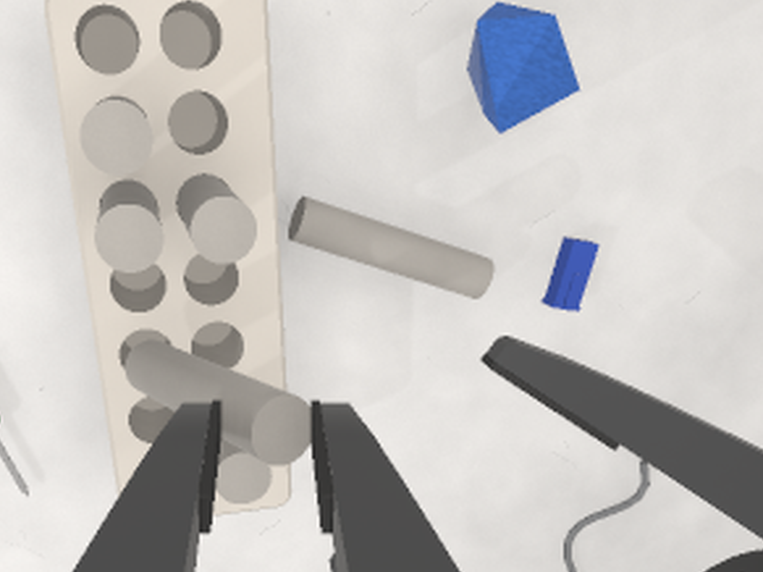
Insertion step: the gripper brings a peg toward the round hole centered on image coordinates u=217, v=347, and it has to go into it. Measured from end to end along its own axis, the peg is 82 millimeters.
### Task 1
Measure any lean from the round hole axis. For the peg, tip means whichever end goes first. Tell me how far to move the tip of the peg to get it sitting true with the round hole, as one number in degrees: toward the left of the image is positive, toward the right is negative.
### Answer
-22°

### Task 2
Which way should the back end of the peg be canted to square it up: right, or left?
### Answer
It should be canted left.

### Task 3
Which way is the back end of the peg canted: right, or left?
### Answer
It's canted right.

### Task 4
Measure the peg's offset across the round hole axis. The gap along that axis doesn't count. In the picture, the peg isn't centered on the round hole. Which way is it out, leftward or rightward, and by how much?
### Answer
Leftward, 23.3 mm

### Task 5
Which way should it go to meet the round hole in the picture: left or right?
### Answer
Right

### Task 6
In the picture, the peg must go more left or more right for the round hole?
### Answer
More right

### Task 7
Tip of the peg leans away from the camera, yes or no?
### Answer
Yes

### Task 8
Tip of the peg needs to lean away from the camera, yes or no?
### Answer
No
